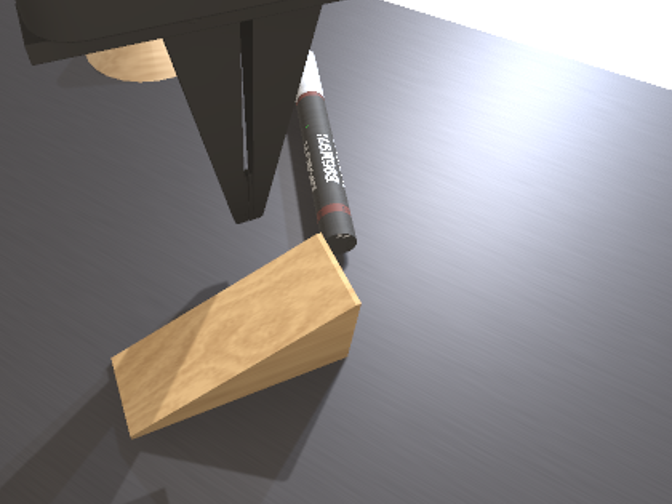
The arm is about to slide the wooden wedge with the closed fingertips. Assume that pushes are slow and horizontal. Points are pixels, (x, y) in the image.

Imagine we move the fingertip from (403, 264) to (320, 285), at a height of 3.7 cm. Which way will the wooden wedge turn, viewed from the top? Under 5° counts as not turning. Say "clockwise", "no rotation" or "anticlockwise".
no rotation
